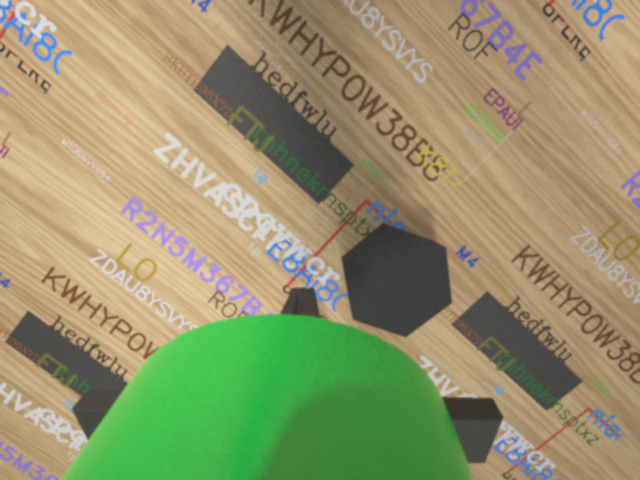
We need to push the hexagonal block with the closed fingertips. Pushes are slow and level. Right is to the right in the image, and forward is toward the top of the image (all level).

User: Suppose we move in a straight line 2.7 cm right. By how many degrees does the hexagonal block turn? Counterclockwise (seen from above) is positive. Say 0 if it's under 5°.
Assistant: 10
